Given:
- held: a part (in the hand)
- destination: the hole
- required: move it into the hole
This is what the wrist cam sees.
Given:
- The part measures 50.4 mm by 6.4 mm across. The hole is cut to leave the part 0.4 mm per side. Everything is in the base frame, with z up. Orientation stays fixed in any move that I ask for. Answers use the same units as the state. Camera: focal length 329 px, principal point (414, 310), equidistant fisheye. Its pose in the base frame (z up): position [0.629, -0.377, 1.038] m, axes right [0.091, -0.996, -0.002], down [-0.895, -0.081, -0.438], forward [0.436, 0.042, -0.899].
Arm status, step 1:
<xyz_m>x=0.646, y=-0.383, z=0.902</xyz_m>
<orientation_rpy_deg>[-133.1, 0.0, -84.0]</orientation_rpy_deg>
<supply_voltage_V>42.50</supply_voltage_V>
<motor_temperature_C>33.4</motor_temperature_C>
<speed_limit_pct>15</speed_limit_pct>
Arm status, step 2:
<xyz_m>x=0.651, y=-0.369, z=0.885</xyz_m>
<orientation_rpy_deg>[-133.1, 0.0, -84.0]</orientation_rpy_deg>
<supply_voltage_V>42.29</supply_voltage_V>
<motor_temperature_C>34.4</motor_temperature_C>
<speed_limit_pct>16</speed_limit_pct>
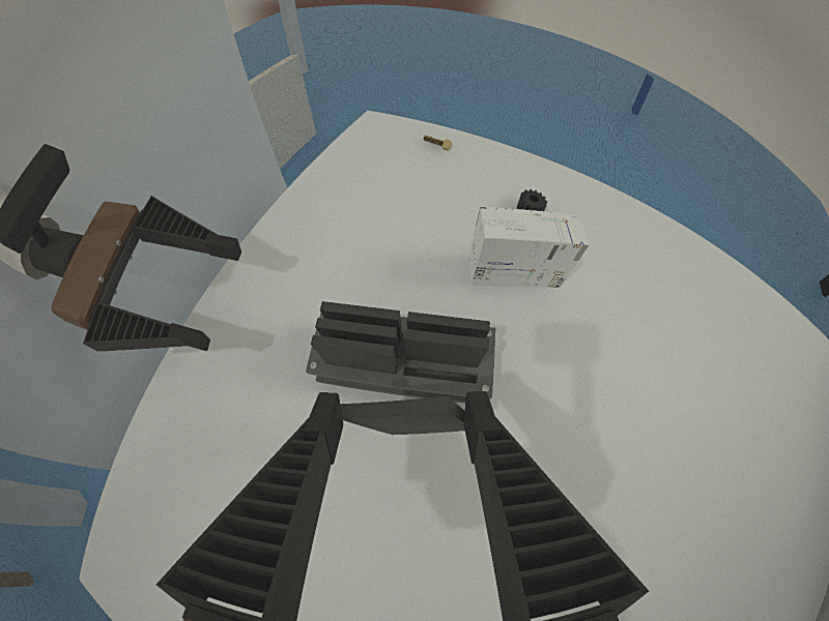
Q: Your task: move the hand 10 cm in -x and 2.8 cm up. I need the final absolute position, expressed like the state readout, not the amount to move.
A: x=0.551, y=-0.369, z=0.913
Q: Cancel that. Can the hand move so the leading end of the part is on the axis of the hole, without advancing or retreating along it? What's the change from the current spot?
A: x=0.040, y=-0.004, z=0.000
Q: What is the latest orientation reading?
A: [-133.1, 0.0, -84.0]
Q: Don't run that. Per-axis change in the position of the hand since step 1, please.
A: x=0.005, y=0.014, z=-0.017
